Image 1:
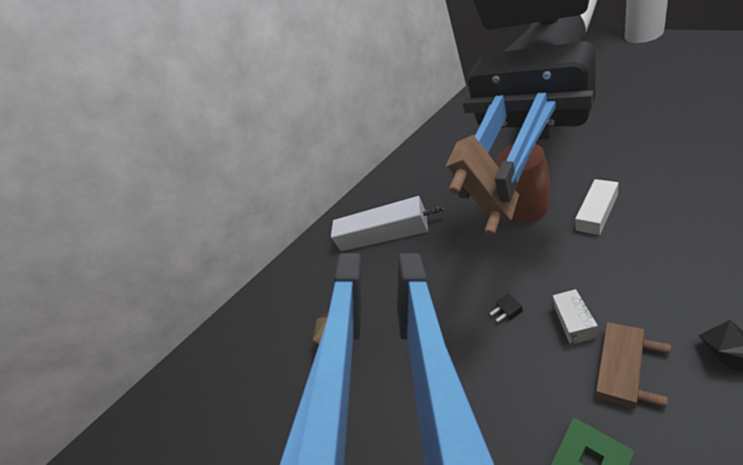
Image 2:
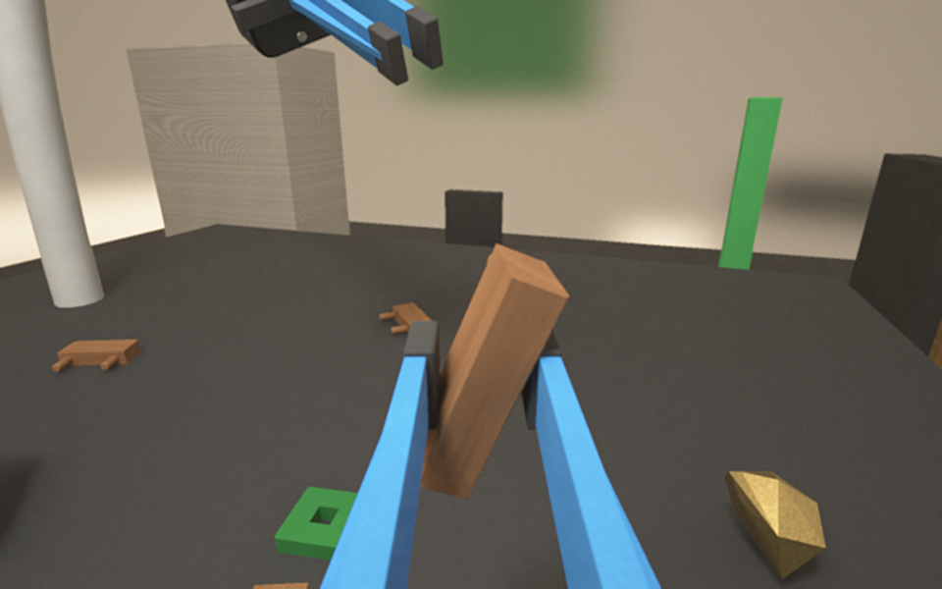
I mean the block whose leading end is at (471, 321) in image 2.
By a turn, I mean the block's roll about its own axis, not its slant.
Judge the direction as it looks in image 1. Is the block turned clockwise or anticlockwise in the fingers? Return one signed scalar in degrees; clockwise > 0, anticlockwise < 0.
-22
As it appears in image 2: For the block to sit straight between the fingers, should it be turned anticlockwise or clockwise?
anticlockwise
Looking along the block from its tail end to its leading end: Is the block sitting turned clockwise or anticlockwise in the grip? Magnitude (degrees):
clockwise, 22°
